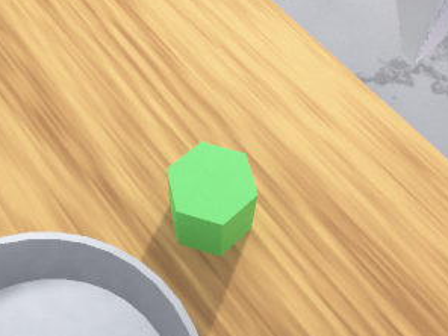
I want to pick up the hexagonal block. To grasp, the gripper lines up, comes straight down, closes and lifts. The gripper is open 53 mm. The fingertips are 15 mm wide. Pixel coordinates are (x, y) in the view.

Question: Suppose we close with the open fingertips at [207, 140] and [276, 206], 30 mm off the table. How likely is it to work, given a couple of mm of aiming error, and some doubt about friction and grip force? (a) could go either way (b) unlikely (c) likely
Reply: a
